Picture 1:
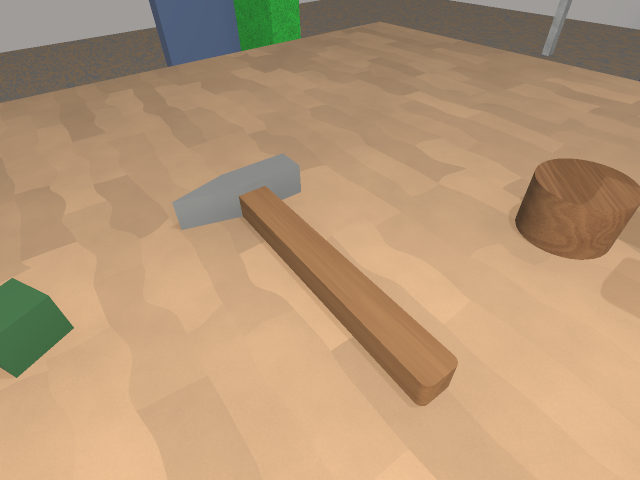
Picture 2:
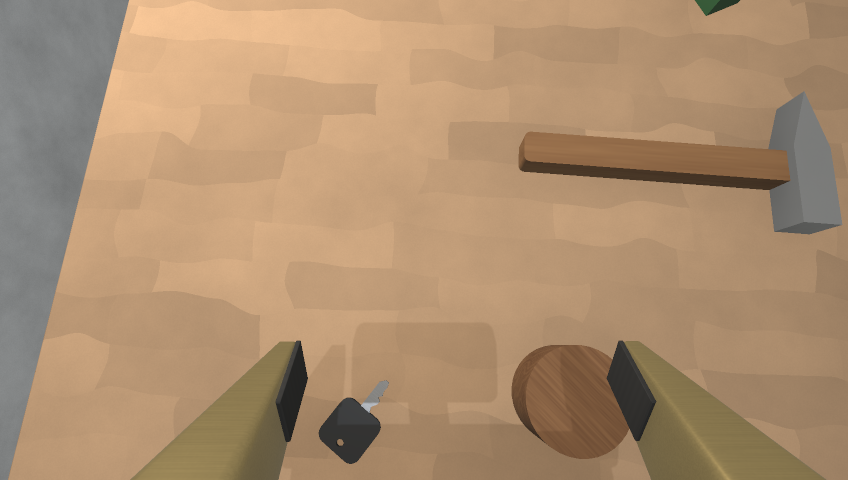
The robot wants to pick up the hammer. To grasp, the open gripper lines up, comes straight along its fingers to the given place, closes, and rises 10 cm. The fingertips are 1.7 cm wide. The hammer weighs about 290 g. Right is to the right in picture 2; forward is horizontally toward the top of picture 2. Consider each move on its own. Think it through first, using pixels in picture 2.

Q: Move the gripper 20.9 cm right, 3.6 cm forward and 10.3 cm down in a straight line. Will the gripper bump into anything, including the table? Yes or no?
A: Path of the gripper's tip: [458, 359] to [805, 290]
Height above the table: 11.8 cm to 1.5 cm
Nothing is in the way.
Answer: No

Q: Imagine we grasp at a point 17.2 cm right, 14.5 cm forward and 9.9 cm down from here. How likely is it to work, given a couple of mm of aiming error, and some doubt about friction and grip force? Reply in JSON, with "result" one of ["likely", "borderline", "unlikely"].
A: Open fingertips: [636, 114] and [796, 114]
Their height above the table: 1.9 cm
Way in: a finger hits the hammer at [806, 133].
Answer: {"result": "unlikely"}
